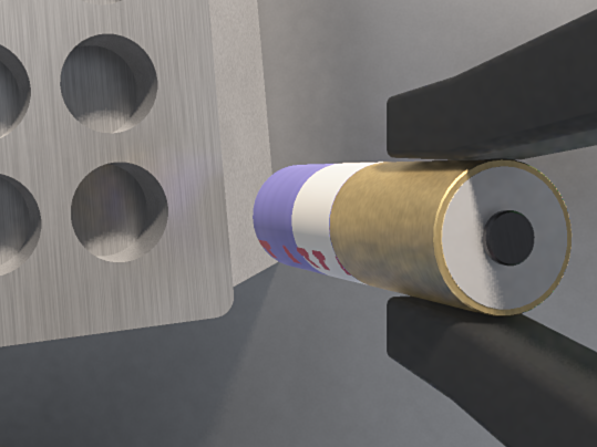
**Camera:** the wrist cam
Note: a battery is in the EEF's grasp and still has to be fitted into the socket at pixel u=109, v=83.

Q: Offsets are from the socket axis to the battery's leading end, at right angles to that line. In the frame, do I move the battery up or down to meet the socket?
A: up
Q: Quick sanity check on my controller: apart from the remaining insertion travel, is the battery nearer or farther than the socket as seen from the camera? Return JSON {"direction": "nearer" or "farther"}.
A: {"direction": "farther"}
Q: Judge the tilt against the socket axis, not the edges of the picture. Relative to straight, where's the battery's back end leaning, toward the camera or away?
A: It's leaning toward the camera.
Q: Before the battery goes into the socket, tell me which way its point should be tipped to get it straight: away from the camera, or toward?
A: Toward
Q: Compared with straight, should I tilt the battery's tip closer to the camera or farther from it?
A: Closer to the camera.
